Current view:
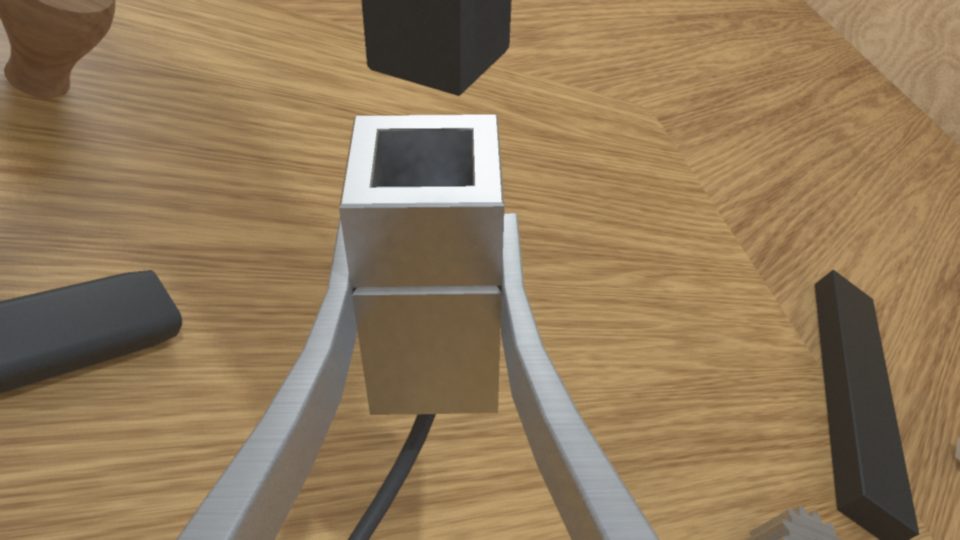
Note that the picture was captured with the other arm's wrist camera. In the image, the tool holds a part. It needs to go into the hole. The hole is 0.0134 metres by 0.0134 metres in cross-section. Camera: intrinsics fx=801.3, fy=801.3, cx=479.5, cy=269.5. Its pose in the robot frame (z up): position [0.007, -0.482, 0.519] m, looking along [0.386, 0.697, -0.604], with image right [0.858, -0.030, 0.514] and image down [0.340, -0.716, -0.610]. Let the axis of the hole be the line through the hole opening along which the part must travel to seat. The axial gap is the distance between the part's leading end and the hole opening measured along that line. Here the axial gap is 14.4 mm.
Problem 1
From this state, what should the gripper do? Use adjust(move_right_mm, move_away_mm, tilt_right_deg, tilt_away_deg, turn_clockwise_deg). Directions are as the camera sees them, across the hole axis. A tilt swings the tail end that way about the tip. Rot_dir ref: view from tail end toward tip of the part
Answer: adjust(-2.6, 0.2, -1, 0, -29)

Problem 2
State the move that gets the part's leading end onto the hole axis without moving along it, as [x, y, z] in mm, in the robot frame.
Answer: [-2.3, 0.1, -1.3]

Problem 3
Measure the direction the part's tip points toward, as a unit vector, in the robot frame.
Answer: [0.50, -0.04, -0.87]

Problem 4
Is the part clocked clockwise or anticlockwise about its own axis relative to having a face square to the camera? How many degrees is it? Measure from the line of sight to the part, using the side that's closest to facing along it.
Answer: 30° clockwise
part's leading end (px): (439, 61)
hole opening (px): (424, 156)
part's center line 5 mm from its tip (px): (439, 23)
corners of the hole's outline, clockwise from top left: (378, 129), (471, 128), (473, 185), (371, 186)
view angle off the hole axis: 55°
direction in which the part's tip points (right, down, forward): [-0.02, 0.73, 0.68]
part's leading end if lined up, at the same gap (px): (418, 61)
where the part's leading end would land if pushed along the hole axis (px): (443, 156)
